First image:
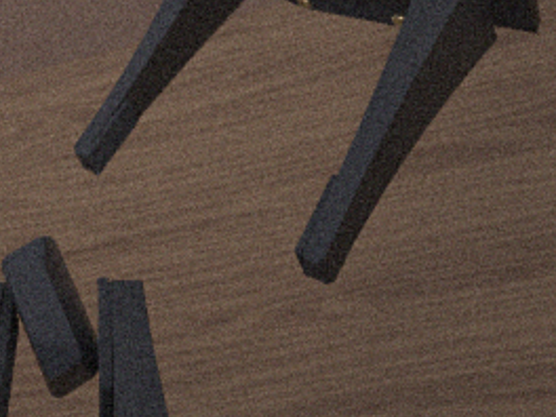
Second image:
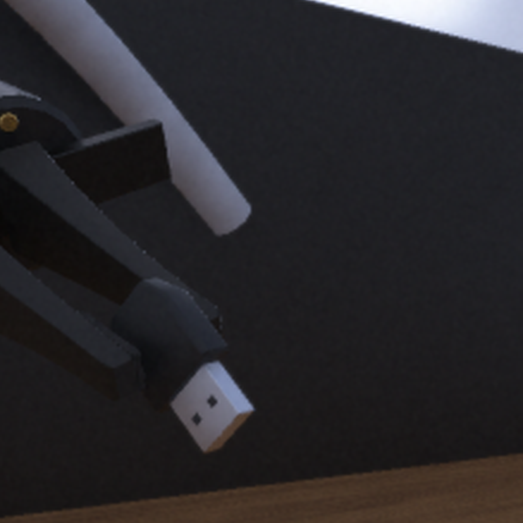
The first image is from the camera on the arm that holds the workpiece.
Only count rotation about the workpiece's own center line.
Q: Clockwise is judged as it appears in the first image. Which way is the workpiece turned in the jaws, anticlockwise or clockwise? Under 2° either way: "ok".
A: Anticlockwise
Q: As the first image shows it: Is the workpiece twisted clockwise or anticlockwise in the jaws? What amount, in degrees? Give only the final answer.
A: 27° anticlockwise
